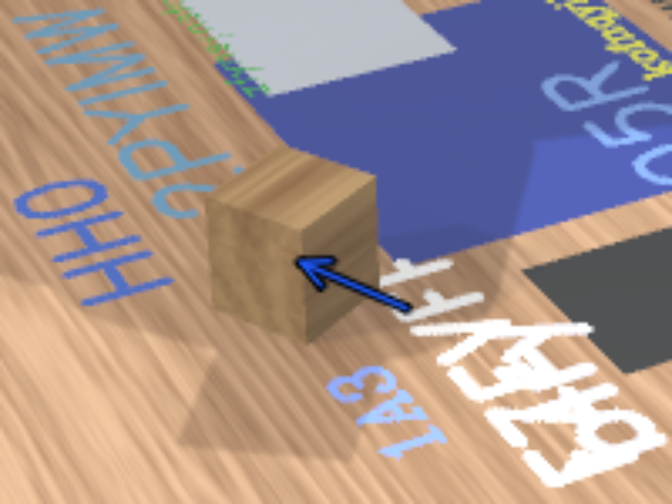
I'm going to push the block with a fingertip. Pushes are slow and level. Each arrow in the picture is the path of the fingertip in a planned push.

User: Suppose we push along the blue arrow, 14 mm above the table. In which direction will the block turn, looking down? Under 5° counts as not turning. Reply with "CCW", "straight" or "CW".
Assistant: CW
